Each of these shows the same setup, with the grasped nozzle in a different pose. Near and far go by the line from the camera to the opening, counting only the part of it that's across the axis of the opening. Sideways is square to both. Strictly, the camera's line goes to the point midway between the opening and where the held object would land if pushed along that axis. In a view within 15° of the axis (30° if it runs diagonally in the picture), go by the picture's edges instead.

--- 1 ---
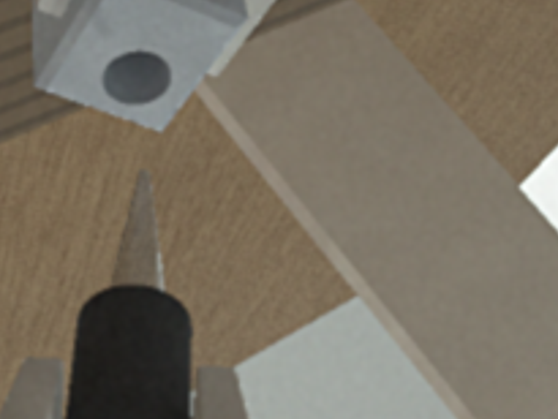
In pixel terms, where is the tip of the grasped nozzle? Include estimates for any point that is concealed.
(144, 173)

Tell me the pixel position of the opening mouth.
(136, 78)

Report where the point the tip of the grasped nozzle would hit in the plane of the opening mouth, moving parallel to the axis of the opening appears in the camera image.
(135, 89)

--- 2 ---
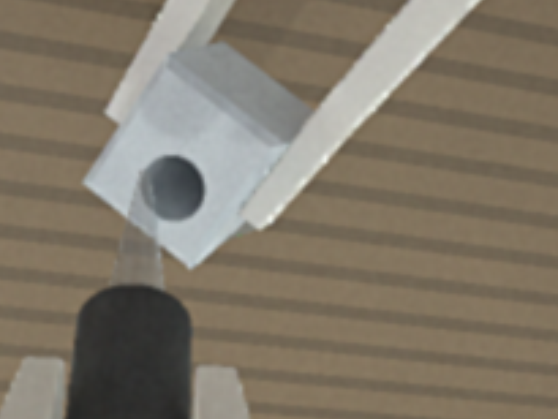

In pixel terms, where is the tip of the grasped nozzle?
(144, 173)

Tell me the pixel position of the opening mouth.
(172, 188)

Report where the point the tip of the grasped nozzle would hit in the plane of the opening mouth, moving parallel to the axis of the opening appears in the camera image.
(172, 159)

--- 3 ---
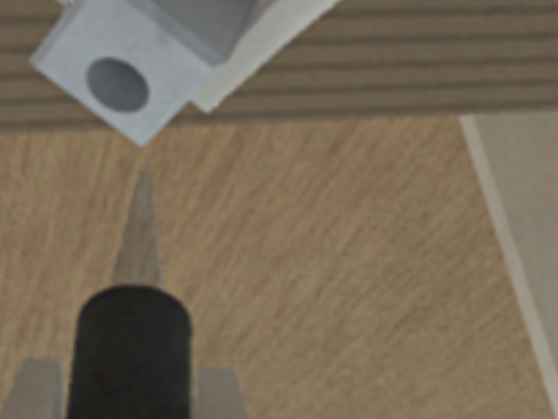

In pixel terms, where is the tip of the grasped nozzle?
(144, 173)

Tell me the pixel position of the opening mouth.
(117, 86)

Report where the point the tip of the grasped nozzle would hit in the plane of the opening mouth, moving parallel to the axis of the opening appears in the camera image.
(181, 102)

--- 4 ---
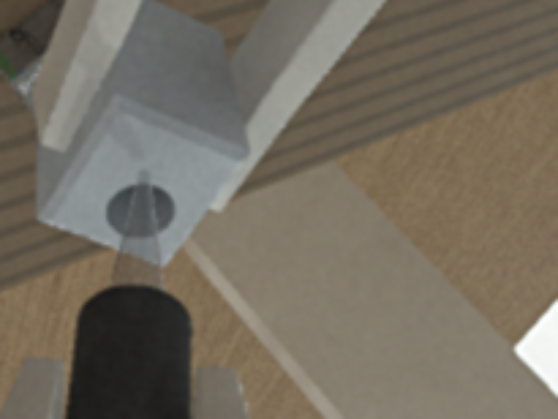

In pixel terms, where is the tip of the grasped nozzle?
(144, 173)

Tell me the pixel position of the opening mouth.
(140, 212)

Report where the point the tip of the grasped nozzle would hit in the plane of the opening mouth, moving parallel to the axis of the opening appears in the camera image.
(143, 164)

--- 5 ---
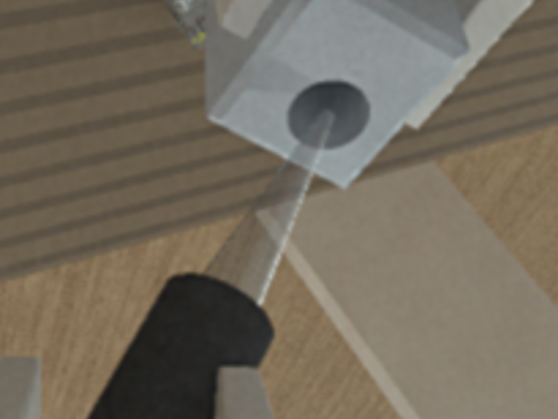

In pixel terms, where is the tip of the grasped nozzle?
(328, 114)

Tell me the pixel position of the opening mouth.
(328, 115)

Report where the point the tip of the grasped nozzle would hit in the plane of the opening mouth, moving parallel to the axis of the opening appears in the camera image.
(326, 102)

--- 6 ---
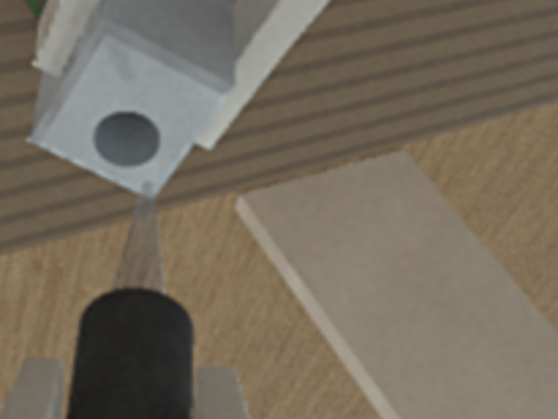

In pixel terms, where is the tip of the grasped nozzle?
(147, 185)

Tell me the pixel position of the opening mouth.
(126, 139)

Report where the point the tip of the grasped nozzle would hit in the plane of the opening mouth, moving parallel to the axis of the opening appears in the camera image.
(151, 128)

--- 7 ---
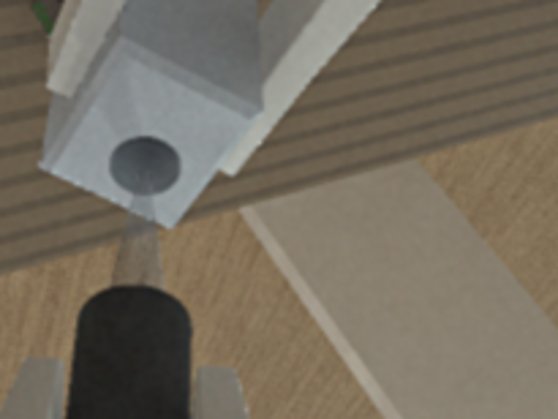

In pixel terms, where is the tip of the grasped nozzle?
(144, 173)

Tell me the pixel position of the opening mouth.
(145, 166)

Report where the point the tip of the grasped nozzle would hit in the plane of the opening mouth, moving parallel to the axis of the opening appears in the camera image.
(145, 166)

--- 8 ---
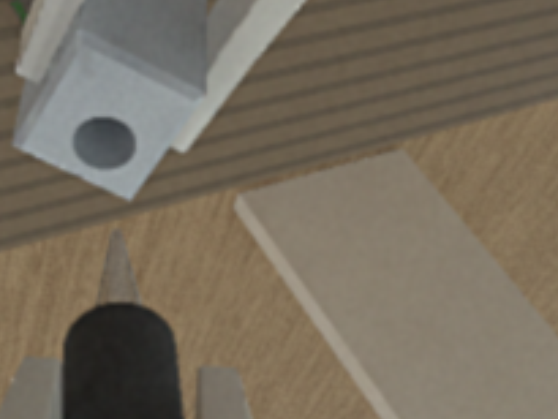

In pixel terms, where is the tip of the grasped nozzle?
(116, 233)

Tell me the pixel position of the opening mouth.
(104, 143)

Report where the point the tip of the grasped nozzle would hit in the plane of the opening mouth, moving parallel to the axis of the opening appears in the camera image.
(124, 148)
